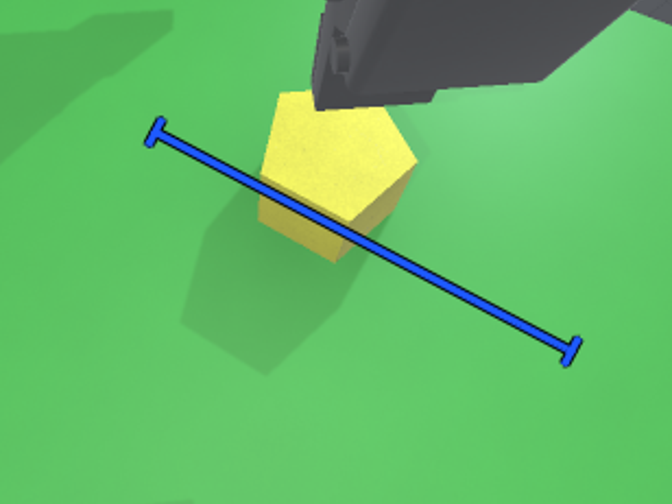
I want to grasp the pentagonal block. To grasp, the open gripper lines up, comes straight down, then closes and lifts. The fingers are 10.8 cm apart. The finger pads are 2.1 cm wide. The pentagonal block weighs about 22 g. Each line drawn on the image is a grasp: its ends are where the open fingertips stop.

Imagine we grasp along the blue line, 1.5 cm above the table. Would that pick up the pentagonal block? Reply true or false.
true
